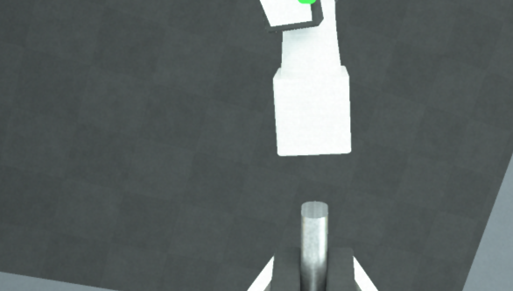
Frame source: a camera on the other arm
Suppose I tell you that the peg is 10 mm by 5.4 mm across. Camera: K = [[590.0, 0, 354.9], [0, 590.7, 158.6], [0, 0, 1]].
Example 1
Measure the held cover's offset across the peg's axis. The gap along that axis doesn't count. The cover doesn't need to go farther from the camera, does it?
No, it doesn't.
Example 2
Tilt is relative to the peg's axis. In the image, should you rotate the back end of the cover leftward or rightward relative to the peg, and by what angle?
Rightward, 3.5°
